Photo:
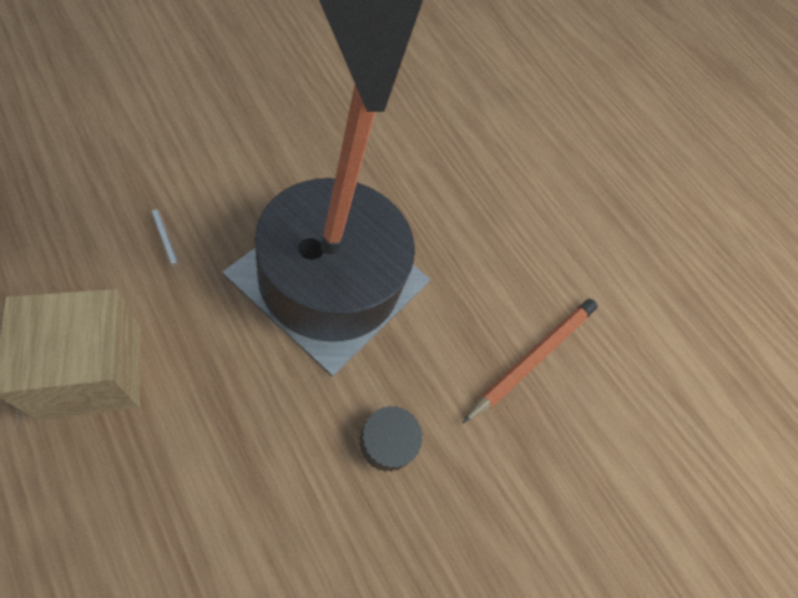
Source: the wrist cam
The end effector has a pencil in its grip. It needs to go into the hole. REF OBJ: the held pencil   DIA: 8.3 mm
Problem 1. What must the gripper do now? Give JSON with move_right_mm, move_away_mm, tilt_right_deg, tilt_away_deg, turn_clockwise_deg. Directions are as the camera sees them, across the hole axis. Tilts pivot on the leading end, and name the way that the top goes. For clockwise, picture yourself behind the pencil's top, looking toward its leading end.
{"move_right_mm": -8.3, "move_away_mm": 4.4, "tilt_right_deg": -2, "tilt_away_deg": 4, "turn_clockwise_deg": 0}
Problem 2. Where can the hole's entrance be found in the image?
(311, 248)
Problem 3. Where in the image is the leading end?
(329, 247)
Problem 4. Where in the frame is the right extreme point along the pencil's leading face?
(336, 248)
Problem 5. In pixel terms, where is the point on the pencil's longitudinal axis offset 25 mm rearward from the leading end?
(336, 218)
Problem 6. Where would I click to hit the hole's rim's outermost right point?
(324, 250)
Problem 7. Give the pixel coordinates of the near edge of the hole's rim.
(309, 259)
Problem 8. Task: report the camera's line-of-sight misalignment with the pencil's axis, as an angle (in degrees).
29.5 degrees
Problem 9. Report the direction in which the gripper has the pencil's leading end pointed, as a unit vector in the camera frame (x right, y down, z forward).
[-0.24, 0.39, 0.89]
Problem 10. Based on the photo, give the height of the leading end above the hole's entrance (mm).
10 mm
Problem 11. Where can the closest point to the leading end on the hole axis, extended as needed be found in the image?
(312, 237)
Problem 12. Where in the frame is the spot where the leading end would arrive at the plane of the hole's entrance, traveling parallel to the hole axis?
(328, 259)
